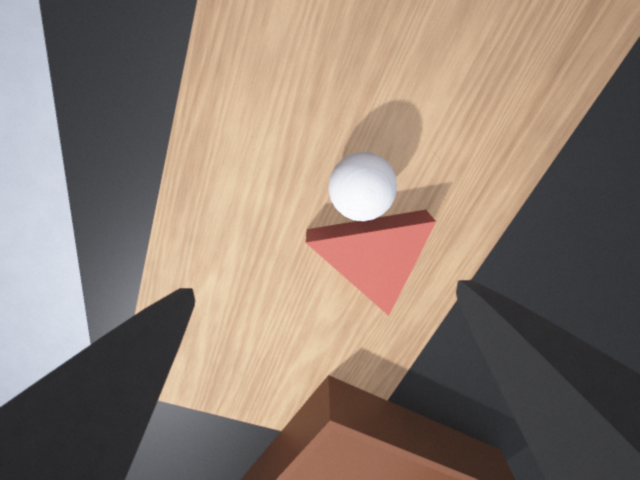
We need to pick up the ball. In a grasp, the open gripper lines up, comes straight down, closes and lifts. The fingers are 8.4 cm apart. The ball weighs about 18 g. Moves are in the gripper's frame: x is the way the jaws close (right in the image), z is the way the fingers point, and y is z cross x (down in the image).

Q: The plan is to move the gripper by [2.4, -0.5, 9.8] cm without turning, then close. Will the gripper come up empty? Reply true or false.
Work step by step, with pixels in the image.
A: Open fingertips: [290, 188] and [434, 183]
Their height above the table: 1.6 cm
Way in: clear.
The fingers overlap it by 2.3 cm from their tips.
Width at the pads: 3.8 cm
Once gripped, the pads press on it head-on.
Weight: about 18 g
Center of mass: [362, 186], 0.1 cm horizontally from the middle of where it's gripped
The pads can hold that.
Answer: false

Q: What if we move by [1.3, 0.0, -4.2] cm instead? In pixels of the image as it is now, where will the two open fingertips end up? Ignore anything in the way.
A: [189, 408] and [596, 397]

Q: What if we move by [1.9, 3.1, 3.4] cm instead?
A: [275, 308] and [460, 302]
